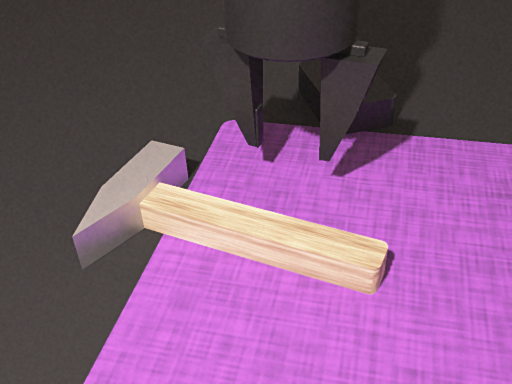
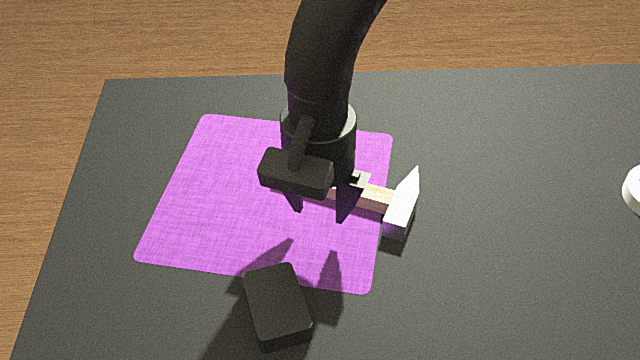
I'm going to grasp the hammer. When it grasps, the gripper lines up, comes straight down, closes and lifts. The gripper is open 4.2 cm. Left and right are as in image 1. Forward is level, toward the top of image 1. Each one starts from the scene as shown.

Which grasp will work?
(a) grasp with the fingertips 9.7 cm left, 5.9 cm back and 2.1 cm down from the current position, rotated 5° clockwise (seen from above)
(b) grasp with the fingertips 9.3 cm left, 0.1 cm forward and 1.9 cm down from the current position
(b)

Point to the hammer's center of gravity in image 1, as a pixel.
(147, 196)

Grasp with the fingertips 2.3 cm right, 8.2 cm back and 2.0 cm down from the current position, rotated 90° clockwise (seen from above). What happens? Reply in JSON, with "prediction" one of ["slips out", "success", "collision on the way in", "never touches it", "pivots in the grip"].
{"prediction": "pivots in the grip"}

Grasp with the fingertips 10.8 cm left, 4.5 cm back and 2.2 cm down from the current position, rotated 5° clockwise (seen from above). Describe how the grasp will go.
It's held firmly, and lifts cleanly.

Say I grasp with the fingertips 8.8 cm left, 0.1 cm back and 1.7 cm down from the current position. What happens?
It's held firmly, and lifts cleanly.
